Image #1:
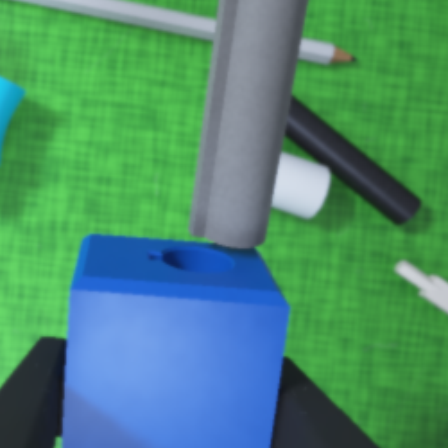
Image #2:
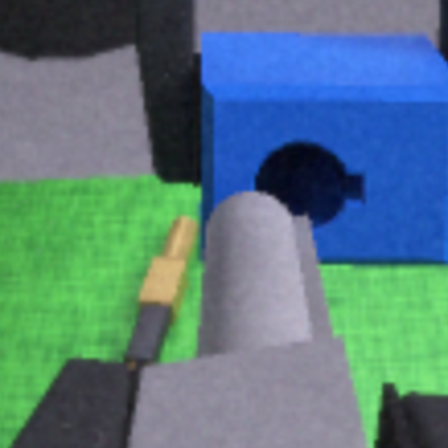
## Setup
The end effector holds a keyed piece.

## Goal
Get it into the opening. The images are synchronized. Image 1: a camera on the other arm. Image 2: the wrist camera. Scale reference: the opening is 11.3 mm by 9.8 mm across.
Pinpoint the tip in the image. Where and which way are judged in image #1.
(232, 234)
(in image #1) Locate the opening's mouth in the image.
(196, 258)
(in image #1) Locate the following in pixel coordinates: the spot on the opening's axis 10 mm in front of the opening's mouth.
(204, 189)
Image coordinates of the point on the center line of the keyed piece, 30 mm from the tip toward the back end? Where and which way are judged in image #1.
(266, 20)
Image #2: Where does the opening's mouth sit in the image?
(300, 188)
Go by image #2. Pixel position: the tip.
(250, 235)
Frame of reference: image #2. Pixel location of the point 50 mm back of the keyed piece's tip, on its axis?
(258, 405)
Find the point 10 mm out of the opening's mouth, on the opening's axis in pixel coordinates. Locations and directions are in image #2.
(307, 219)
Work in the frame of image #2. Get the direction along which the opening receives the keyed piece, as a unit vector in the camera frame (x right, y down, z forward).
[0.05, -0.21, 0.98]
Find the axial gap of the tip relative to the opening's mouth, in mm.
3 mm
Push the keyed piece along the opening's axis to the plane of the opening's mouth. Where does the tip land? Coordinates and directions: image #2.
(250, 227)
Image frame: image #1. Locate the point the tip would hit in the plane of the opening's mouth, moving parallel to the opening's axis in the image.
(230, 251)
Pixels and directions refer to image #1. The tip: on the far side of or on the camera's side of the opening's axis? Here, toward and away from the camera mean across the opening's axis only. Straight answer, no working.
Far side
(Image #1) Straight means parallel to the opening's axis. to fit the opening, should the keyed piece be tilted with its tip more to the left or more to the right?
right
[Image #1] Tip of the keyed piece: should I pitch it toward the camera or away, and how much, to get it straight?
Toward, 5°
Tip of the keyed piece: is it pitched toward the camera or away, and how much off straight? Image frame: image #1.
Away, 5°
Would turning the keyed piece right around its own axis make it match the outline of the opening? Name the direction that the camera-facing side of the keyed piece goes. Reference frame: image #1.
No
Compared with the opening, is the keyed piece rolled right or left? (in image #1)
Right
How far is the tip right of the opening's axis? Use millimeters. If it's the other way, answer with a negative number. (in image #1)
5
